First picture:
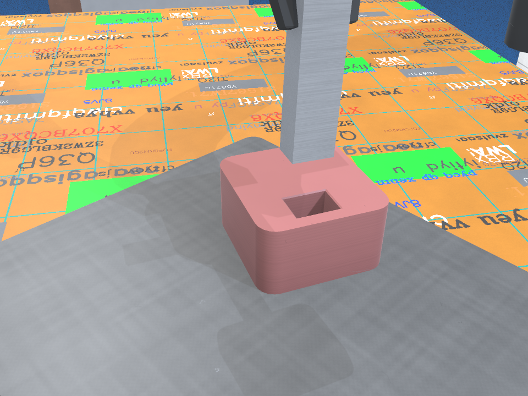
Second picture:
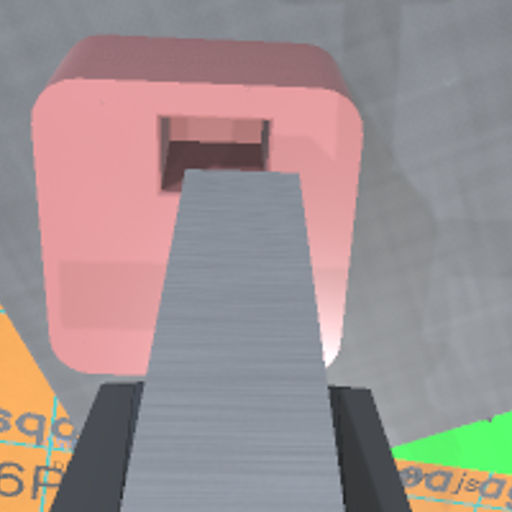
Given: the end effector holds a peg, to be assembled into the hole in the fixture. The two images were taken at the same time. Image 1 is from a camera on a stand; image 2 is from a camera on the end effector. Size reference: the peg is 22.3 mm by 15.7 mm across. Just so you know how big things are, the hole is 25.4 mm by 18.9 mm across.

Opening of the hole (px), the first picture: [311, 203]
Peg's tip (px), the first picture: [306, 153]
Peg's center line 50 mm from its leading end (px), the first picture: [315, 55]
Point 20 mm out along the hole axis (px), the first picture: [313, 171]
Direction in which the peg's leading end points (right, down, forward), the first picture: [-0.04, 0.84, 0.55]
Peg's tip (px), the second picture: [241, 207]
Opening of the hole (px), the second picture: [214, 157]
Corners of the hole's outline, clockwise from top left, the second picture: [159, 116], [270, 120], [266, 195], [160, 192]
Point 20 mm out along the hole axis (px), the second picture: [213, 191]
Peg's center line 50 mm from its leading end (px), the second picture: [237, 347]
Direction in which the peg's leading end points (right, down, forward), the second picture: [-0.03, -0.46, 0.89]
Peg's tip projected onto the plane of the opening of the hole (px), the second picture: [239, 149]
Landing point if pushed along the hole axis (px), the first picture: [303, 207]
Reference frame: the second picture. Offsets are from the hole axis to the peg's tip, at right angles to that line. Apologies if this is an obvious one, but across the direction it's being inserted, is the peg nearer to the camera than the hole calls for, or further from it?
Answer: nearer
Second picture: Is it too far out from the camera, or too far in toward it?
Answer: Too far in toward the camera, 2.0 mm.
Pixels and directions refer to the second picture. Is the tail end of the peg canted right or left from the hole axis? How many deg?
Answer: Left, 1°
